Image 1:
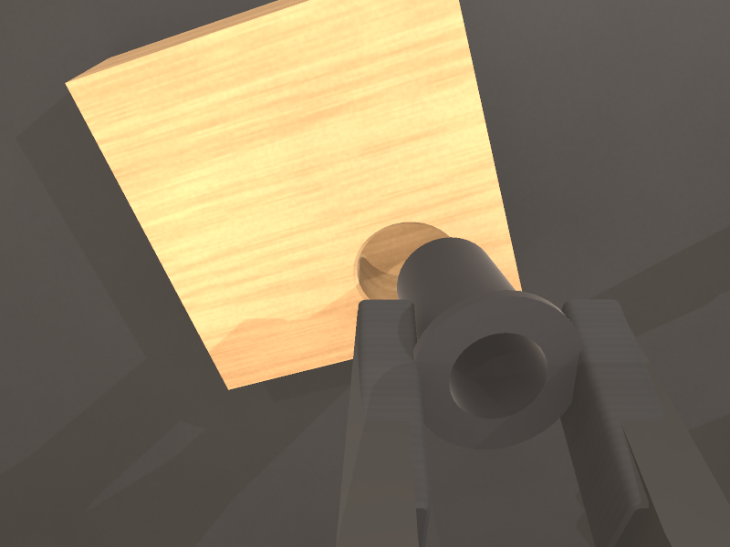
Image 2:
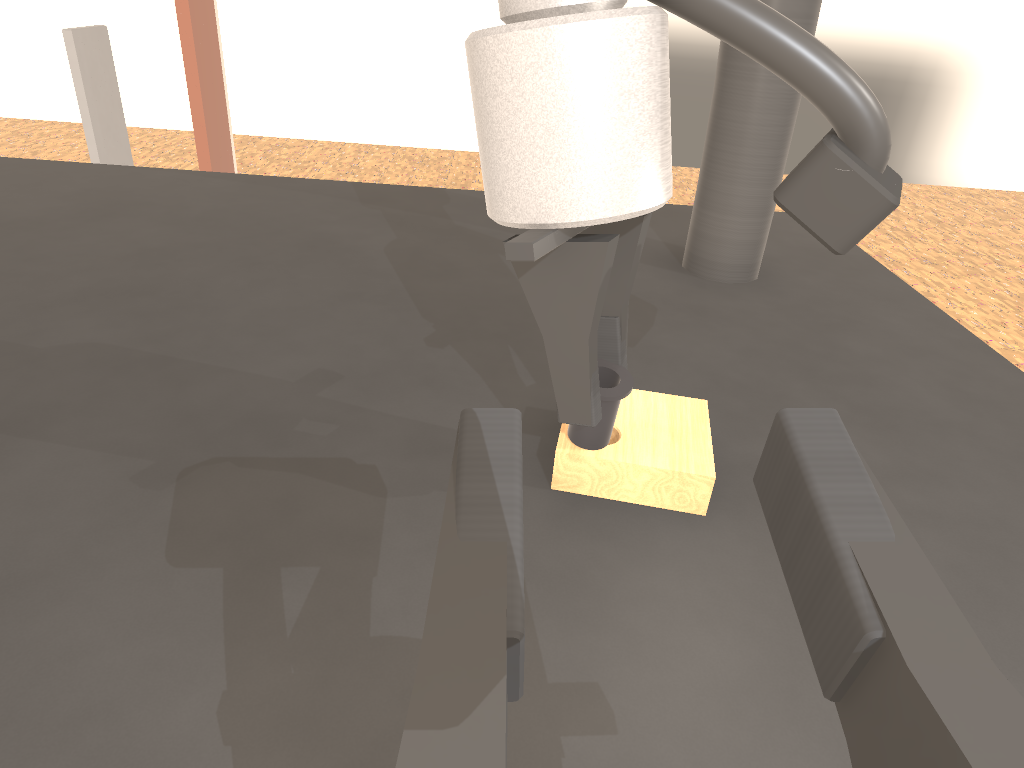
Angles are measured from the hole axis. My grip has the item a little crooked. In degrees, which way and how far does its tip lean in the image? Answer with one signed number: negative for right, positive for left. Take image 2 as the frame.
4°

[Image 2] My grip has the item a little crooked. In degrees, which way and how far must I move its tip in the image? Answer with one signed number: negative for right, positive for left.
-4°

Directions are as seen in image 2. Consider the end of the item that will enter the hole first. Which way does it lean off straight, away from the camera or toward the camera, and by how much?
Away from the camera, 8°

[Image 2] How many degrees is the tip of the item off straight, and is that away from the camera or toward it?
8°, away from the camera

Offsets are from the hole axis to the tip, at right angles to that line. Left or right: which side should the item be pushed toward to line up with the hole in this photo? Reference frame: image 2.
right

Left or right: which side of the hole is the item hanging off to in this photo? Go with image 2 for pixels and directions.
left

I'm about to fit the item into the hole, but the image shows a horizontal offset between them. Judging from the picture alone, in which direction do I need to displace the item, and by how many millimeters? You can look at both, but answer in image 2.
Right, 3.6 mm.

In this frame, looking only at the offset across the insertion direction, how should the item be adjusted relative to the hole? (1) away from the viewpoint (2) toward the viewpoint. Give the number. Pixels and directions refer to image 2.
1

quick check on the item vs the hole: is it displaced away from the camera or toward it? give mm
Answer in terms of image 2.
toward the camera, 6.0 mm

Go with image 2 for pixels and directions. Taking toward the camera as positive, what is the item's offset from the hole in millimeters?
6.0 mm
